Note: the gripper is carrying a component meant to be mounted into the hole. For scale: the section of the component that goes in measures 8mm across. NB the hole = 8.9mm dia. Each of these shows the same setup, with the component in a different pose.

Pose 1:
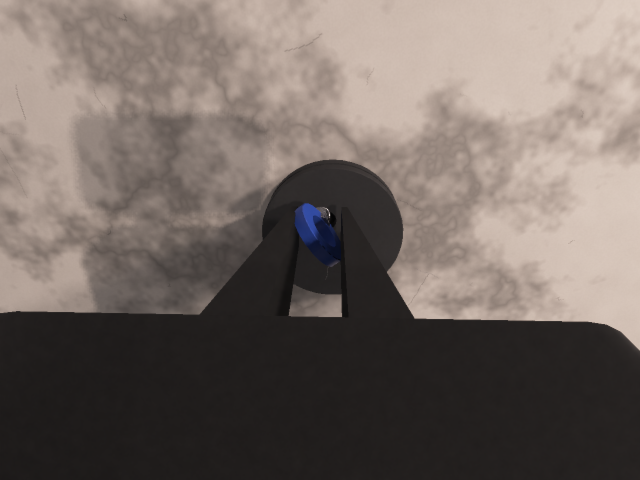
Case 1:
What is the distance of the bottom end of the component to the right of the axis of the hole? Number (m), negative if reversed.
-0.002
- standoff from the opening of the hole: 0.000 m

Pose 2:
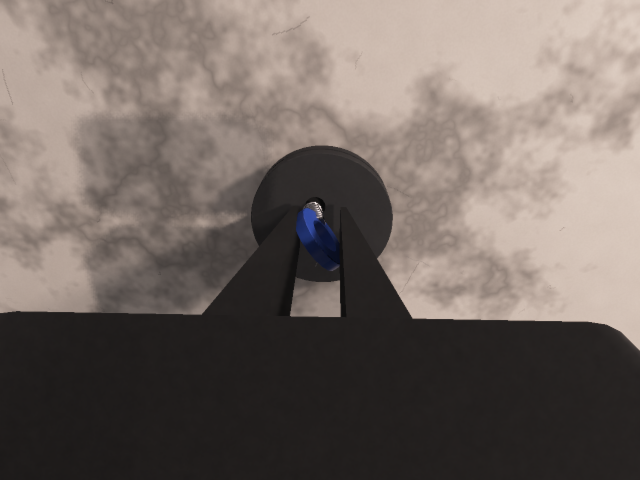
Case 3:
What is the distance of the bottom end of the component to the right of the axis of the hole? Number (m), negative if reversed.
-0.001
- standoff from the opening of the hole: 0.003 m

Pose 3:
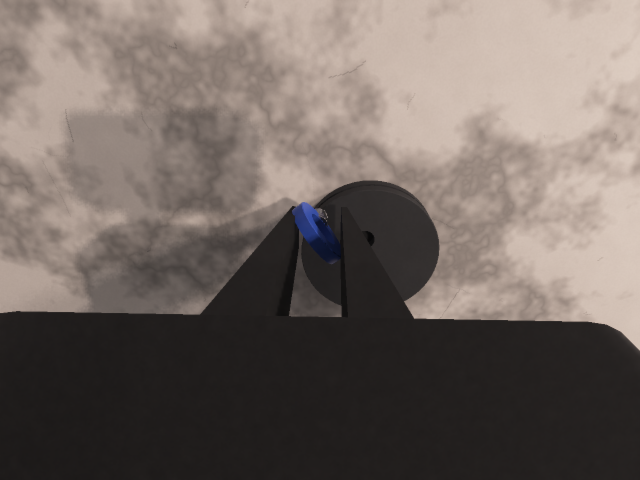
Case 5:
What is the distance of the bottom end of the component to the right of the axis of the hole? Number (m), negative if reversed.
-0.020
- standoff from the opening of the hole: 0.001 m
